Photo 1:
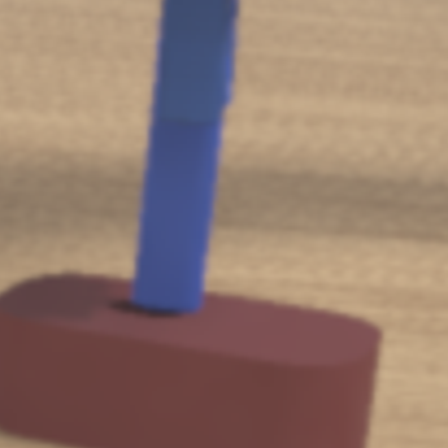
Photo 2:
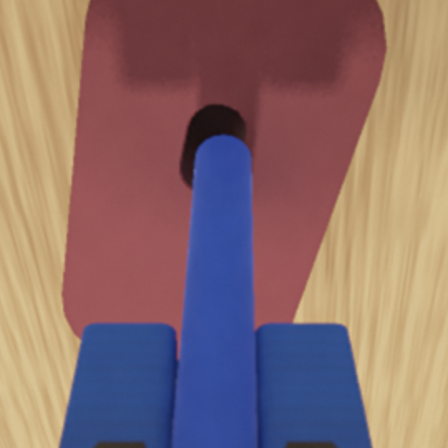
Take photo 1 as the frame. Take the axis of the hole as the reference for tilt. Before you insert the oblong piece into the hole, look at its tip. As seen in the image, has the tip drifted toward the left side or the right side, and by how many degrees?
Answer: The left side, 1.6 degrees

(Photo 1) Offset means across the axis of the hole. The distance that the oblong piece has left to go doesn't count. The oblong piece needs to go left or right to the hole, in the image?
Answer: Left

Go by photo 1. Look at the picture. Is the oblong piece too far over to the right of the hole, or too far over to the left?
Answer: right

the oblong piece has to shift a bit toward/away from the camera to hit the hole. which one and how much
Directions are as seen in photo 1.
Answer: toward, 1 mm
